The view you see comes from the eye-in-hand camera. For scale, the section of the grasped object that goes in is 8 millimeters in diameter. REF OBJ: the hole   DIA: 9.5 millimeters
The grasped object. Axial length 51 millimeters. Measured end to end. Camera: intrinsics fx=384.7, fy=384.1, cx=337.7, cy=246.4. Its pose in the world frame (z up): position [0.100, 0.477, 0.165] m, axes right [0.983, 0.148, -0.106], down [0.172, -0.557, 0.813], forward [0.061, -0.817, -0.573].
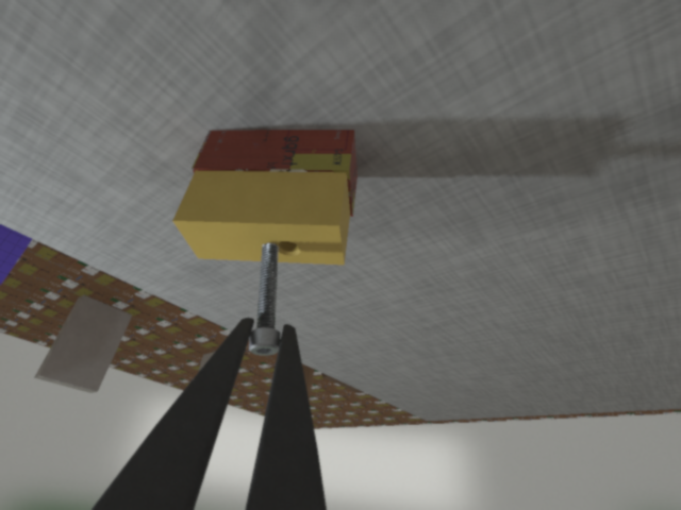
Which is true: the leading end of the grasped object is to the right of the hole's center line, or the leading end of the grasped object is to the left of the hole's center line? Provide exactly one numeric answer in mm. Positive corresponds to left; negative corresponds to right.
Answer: 8.3
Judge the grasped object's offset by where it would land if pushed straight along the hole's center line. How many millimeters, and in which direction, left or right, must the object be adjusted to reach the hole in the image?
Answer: 8.3 mm, right
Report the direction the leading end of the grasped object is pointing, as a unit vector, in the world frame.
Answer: [-0.16, -0.01, -0.99]
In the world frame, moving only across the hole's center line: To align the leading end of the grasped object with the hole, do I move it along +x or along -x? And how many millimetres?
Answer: 8.4 mm +x
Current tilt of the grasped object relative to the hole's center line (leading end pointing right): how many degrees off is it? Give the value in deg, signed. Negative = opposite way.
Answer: -9
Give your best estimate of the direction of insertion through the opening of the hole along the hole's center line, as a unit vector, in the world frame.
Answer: [0.00, 0.00, -1.00]
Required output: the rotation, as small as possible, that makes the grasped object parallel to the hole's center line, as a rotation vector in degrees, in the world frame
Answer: [1, -9, 0]
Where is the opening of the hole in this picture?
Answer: [288, 248]
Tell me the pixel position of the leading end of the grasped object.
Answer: [270, 247]
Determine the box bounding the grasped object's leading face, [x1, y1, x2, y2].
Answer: [262, 242, 278, 251]
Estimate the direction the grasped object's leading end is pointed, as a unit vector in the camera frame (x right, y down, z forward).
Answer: [-0.05, -0.82, 0.56]
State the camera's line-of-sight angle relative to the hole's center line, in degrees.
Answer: 57
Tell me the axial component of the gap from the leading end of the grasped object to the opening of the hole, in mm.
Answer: 0.7
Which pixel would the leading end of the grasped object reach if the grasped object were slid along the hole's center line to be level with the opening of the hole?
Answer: [270, 245]
